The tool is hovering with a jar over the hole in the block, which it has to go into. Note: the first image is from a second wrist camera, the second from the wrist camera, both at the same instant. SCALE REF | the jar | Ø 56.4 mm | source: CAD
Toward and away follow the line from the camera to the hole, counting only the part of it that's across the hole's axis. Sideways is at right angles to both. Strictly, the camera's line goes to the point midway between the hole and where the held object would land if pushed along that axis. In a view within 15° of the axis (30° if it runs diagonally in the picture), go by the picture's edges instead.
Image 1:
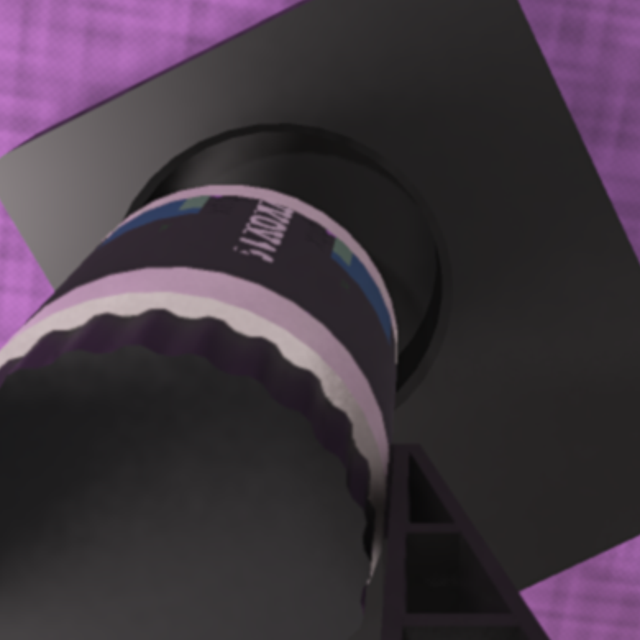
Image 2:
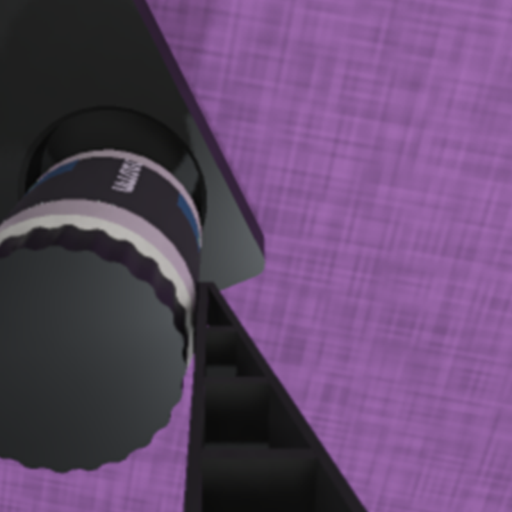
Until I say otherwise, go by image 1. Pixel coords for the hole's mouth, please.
(282, 292)
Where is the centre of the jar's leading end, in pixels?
(236, 339)
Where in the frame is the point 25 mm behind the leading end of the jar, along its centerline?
(210, 398)
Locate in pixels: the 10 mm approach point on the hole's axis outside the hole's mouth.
(278, 308)
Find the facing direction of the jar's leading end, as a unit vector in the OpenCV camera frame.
[0.00, -0.25, 0.97]
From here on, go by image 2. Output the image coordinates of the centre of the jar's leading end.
(111, 235)
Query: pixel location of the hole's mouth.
(111, 199)
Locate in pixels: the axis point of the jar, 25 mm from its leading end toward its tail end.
(97, 270)
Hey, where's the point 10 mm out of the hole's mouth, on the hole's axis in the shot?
(105, 209)
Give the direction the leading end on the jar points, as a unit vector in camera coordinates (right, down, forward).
[0.00, -0.25, 0.97]
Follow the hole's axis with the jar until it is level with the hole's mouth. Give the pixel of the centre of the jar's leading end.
(128, 202)
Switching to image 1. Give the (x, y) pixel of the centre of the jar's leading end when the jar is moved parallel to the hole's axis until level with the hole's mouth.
(251, 287)
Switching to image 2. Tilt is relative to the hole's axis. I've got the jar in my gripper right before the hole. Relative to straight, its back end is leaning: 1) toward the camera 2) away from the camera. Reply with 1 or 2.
1
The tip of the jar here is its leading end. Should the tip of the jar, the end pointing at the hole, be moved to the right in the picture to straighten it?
Yes
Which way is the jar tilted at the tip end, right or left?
Left
